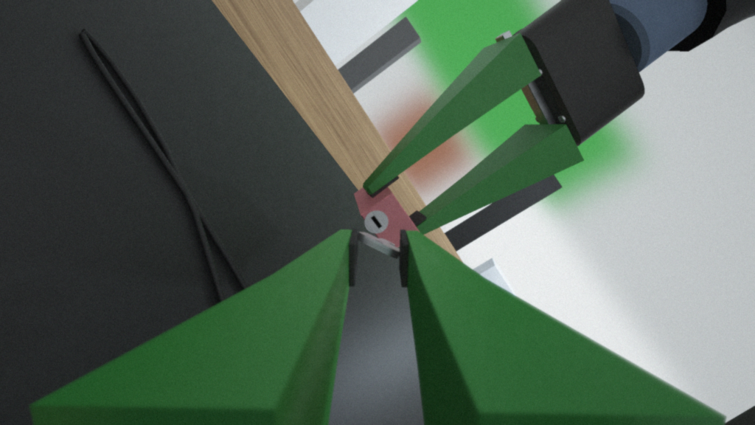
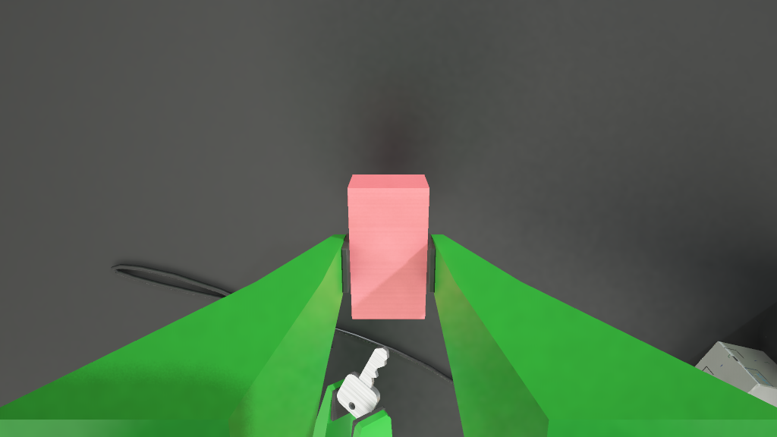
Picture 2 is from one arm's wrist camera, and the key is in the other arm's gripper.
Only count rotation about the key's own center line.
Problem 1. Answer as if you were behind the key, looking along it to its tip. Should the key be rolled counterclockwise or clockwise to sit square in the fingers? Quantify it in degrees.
Counterclockwise, 25°
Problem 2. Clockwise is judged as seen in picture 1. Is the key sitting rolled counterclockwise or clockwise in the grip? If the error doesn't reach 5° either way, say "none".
Clockwise
